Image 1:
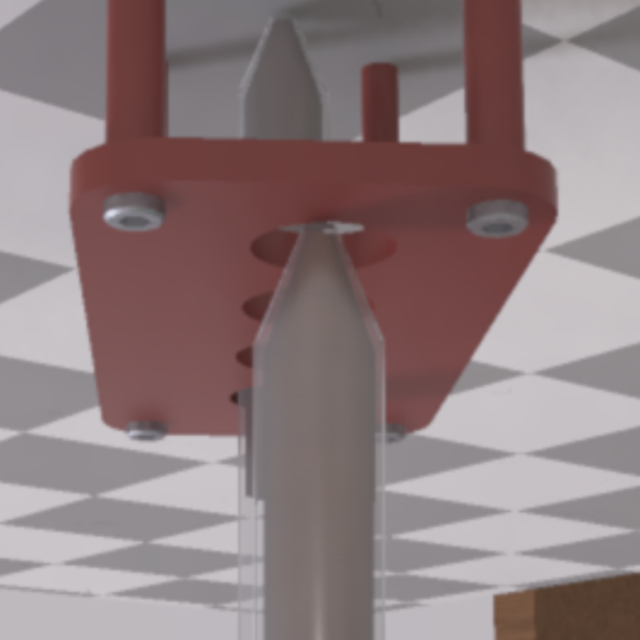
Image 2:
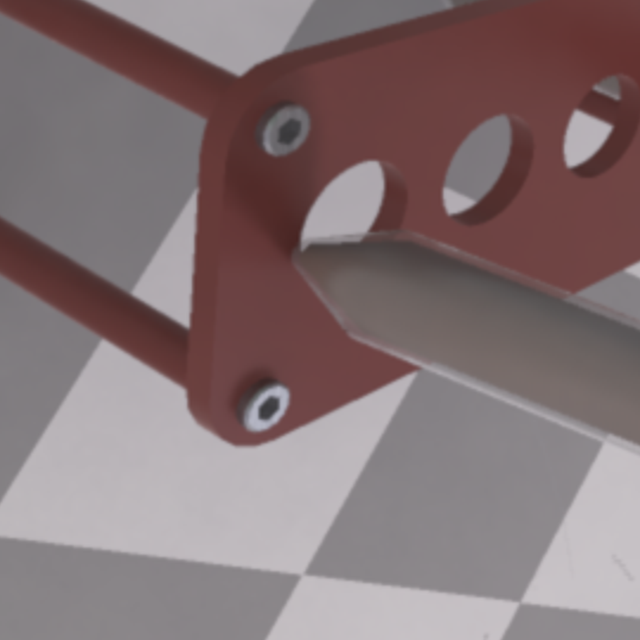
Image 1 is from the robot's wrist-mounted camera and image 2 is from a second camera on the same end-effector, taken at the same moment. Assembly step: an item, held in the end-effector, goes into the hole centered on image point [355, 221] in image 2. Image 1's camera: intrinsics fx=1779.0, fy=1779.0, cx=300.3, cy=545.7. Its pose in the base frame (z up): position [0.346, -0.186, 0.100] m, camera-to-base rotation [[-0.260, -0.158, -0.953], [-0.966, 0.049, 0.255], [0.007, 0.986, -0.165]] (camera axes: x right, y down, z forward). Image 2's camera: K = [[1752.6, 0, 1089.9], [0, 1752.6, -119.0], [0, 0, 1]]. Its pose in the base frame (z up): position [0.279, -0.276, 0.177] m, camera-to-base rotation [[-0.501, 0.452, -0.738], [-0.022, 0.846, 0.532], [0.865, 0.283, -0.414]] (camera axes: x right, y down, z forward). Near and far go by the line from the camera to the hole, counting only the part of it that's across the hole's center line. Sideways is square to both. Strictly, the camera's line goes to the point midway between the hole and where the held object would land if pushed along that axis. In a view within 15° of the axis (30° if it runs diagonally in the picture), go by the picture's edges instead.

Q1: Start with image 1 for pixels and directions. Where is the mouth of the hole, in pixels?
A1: (323, 248)
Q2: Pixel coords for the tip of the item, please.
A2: (319, 226)
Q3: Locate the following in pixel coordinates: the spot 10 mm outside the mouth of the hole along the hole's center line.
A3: (324, 357)
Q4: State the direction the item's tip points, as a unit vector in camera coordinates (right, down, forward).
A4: [0.00, -1.00, 0.02]
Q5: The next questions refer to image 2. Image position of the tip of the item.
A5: (302, 252)
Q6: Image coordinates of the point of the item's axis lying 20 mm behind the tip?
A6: (468, 318)
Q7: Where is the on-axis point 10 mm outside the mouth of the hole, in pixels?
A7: (425, 257)
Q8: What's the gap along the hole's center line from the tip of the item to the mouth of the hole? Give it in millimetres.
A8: 0.3 mm
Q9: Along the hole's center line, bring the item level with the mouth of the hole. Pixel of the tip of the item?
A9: (299, 250)
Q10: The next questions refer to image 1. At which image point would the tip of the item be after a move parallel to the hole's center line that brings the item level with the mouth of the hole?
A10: (319, 222)
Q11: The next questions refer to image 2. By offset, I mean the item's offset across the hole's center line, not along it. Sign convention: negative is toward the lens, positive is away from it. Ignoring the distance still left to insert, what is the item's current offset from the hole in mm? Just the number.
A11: -4.5
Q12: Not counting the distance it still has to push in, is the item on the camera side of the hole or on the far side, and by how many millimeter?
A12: On the camera side, 4.5 mm.
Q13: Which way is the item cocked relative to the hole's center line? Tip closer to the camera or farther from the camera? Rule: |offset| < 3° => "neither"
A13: closer
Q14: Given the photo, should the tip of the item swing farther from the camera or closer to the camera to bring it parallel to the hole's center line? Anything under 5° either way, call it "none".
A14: farther
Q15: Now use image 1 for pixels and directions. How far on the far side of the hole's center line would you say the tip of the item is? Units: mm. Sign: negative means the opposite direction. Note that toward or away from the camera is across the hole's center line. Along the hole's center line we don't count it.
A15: -6.7
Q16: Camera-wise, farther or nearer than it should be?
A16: Nearer
